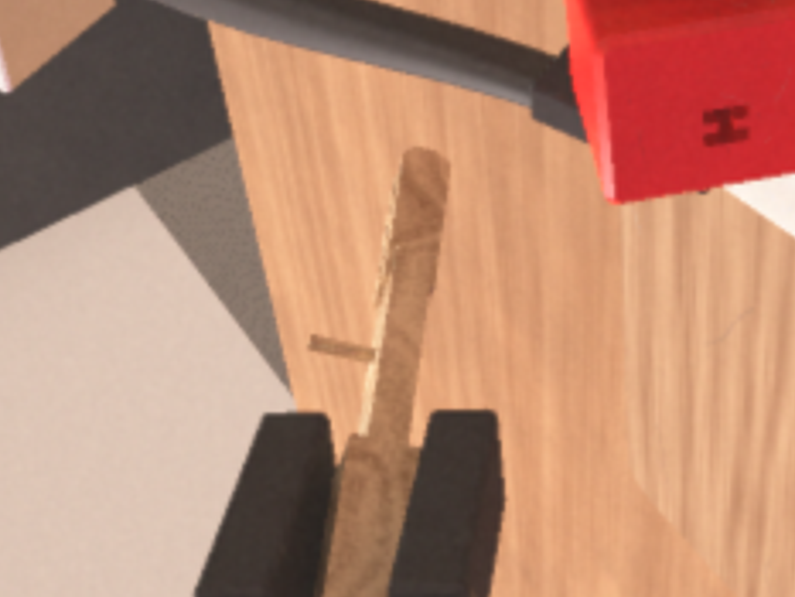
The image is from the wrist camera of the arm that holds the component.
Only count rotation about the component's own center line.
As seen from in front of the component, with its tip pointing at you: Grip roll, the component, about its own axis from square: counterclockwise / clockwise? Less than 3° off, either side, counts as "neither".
Counterclockwise
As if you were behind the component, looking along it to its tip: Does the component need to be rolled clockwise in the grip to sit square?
No
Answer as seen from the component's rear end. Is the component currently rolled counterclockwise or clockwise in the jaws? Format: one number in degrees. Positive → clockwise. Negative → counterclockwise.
21.4
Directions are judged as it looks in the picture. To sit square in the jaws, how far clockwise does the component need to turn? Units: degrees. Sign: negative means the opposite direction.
-21.4
